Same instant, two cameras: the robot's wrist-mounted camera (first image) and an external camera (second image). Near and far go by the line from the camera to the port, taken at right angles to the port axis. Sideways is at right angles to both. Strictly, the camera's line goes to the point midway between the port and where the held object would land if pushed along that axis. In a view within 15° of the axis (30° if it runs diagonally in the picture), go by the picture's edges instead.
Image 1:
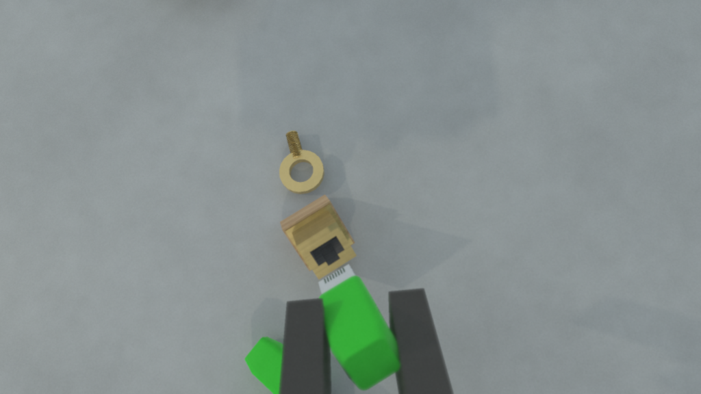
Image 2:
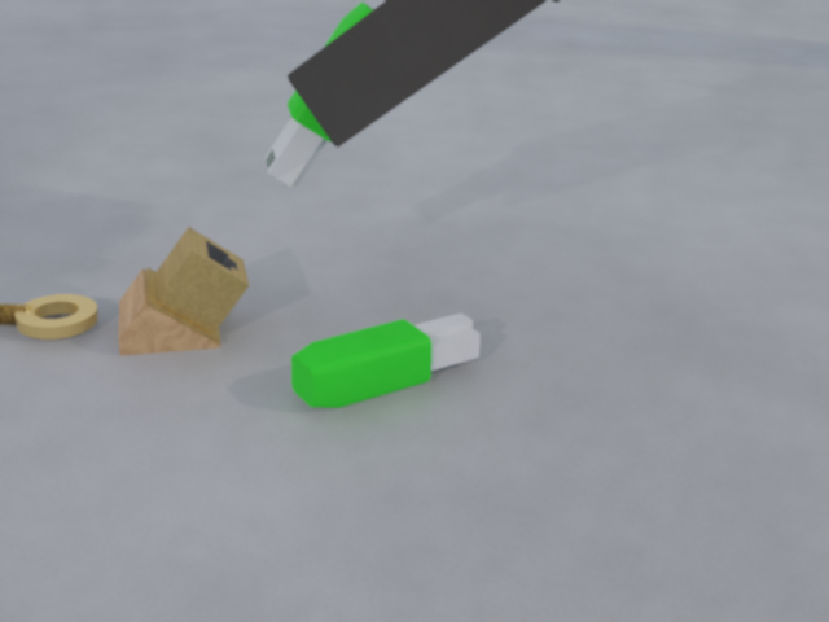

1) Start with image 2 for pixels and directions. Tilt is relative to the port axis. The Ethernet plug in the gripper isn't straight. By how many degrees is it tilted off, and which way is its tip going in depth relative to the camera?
3°, tip away from the camera
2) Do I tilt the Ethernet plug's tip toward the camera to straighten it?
Yes.
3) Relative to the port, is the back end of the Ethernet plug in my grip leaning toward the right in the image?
No
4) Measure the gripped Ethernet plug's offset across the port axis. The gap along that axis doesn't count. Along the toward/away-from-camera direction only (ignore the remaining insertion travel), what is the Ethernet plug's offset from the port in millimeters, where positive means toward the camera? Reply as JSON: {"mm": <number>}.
{"mm": 1.5}
